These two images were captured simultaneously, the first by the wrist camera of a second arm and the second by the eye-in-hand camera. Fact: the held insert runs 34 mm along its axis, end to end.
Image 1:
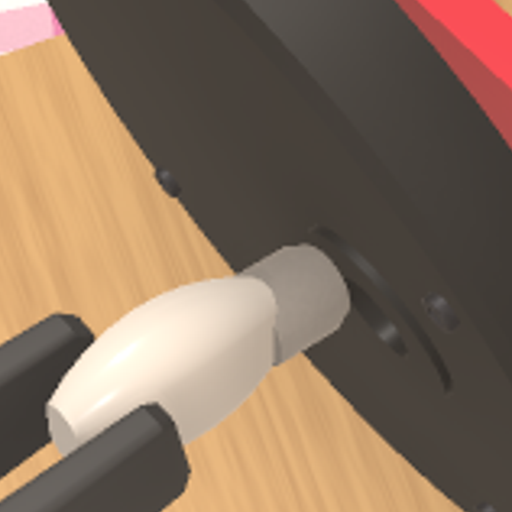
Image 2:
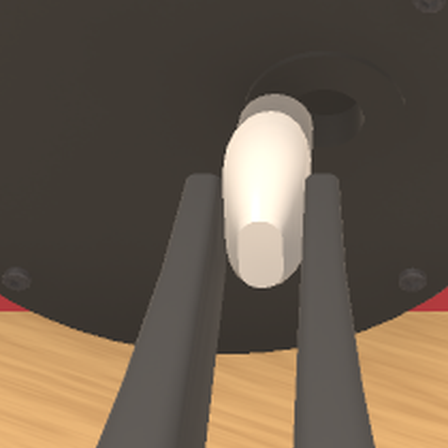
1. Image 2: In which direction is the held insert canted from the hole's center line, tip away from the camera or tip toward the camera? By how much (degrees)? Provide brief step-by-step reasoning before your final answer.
Tip at (276, 120)
30 mm back along its center line: (263, 235)
If it were straight, that would be at (265, 282)
The difference has a component of 41.0 px toward the camera
At about 5.43 px/mm, that's 41.0 / 5.43 = 7.6 mm
Its tail end leans asin(7.6 / 30) = 15° that way, so its tip points away from the camera
So: Away, 15 degrees
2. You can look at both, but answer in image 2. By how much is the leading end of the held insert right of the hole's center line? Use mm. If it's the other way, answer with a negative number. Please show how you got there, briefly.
Tip at (276, 120), hole at (325, 118)
Gap along the axis ≈ 1.2 mm
Pushed straight in, it lands at (277, 115)
Its miss has a component of 48.1 px left
Scale that way ≈ 6.83 px/mm
Offset = 48.1 / 6.83 = 7.0 mm
So: -7.0
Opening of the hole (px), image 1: (374, 317)
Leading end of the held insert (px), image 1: (325, 279)
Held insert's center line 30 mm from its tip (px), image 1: (97, 416)
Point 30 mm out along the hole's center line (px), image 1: (159, 489)
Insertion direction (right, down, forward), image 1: [0.73, -0.63, 0.26]
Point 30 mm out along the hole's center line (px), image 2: (321, 278)
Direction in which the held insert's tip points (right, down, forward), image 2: [0.00, -0.40, 0.92]
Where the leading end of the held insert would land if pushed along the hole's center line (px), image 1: (333, 273)
